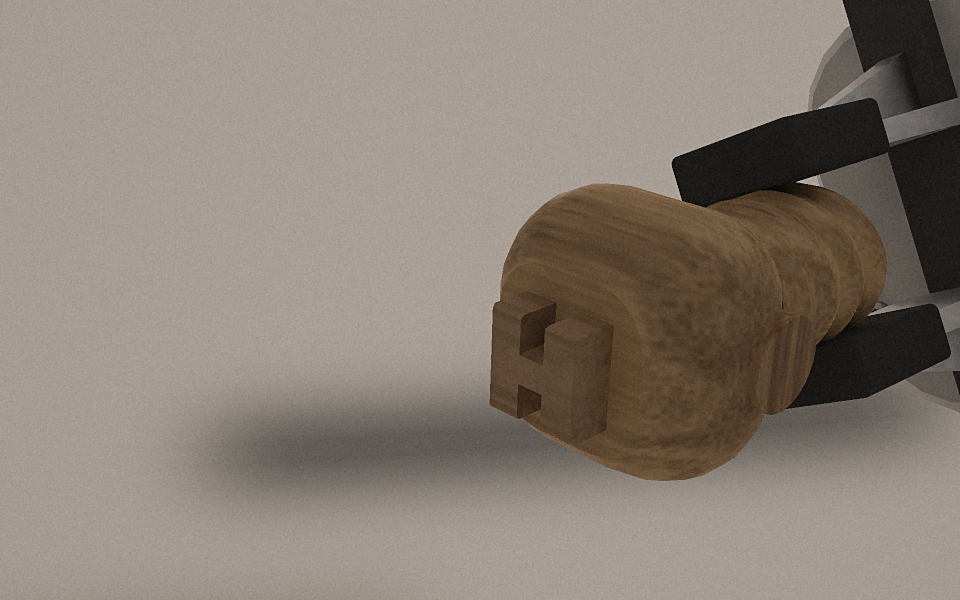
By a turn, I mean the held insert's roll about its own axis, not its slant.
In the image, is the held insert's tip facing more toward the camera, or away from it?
toward
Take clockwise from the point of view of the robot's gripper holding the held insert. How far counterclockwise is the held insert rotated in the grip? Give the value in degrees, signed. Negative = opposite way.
+28.7
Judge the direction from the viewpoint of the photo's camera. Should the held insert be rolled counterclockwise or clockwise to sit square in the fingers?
counterclockwise
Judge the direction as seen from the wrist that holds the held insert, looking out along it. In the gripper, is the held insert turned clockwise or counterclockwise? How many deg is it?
28.7 degrees counterclockwise
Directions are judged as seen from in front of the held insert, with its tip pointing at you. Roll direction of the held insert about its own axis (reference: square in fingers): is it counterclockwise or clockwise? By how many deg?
28.7 degrees clockwise
